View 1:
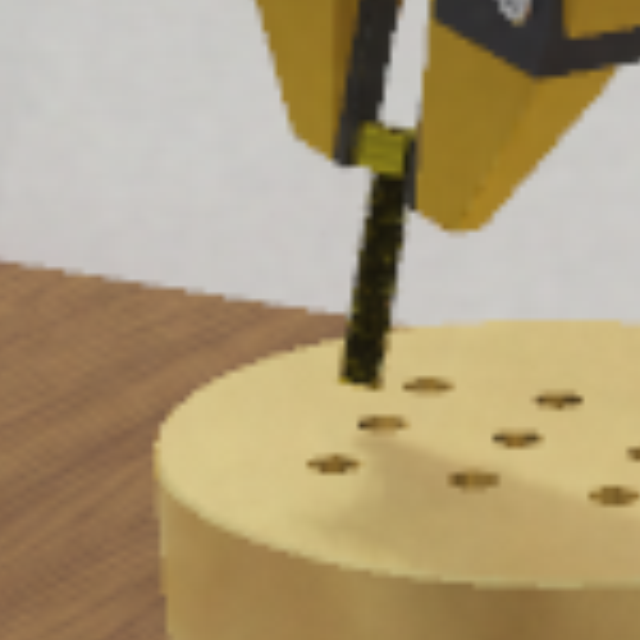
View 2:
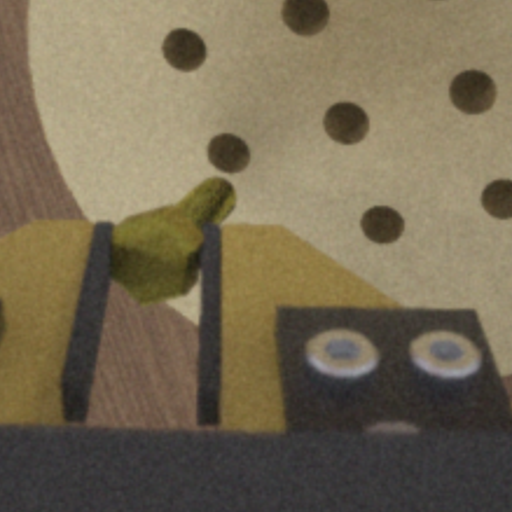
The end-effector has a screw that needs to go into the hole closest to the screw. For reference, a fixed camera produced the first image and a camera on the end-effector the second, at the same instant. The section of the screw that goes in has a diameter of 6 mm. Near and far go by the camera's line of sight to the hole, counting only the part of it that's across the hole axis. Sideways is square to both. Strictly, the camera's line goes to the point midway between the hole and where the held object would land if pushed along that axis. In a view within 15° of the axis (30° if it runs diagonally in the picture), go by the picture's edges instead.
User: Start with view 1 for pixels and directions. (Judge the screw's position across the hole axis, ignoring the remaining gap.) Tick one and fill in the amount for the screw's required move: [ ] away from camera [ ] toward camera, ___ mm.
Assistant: Away from camera, 2.6 mm
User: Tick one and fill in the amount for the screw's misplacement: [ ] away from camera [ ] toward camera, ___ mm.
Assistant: Toward camera, 2.6 mm
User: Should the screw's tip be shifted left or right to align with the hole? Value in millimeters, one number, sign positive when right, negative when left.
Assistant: 2.6
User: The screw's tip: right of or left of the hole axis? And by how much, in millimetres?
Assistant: 2.6 mm left
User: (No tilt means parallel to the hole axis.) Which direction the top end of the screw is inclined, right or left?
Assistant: It is inclined to the right.
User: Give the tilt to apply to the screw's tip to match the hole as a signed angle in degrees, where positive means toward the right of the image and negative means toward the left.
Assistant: +12°
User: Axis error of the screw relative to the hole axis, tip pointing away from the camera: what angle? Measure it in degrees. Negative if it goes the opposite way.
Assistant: -11
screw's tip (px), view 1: (359, 384)
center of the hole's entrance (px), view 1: (382, 423)
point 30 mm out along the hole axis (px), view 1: (371, 186)
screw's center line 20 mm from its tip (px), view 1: (384, 222)
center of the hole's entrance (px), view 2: (228, 153)
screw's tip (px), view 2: (217, 196)
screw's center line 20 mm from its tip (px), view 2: (177, 234)
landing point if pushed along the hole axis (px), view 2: (227, 176)
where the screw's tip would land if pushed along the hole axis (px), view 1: (361, 430)
